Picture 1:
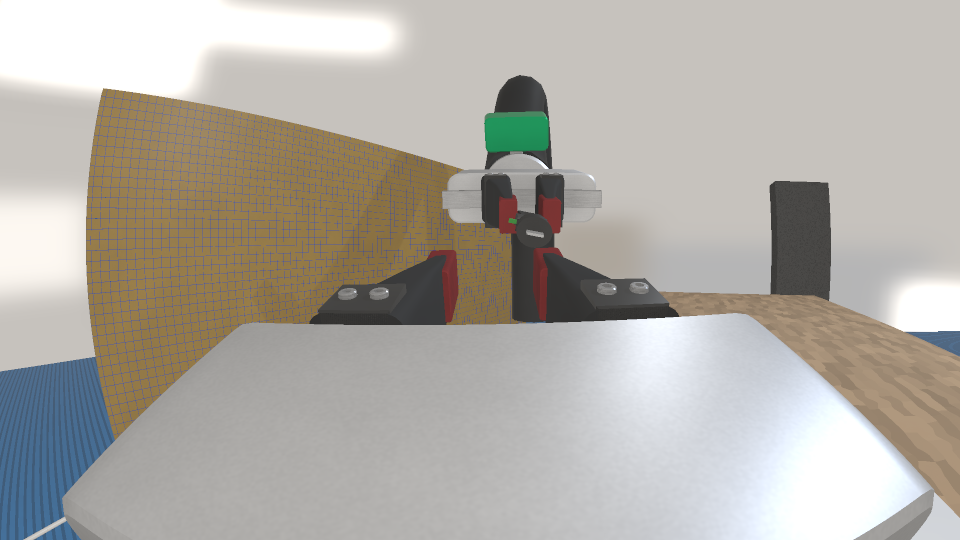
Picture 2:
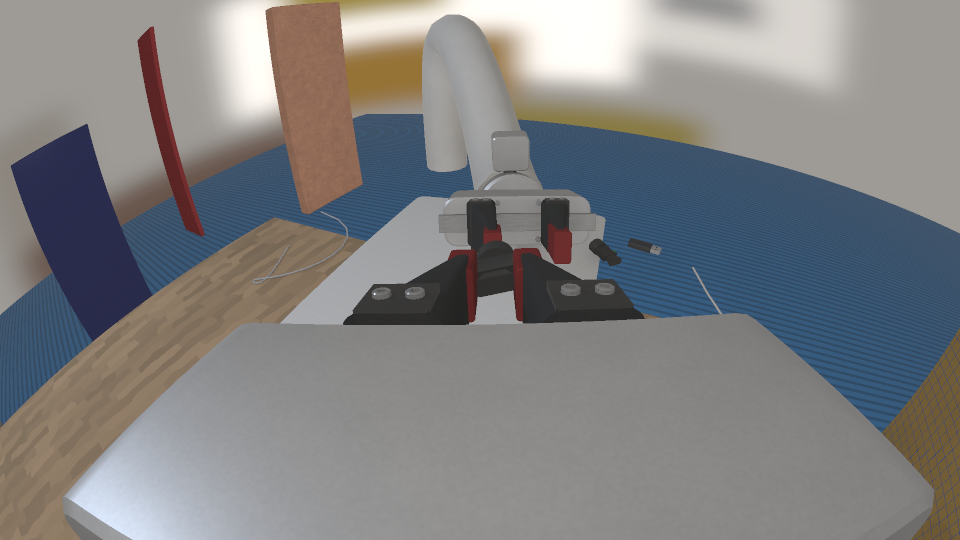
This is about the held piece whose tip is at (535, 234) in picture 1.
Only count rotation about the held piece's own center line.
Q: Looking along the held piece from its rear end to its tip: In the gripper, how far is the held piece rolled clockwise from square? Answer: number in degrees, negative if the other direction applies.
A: -11
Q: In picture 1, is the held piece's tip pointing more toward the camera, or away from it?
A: Toward
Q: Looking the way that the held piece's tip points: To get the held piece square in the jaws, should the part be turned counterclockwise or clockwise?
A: Clockwise
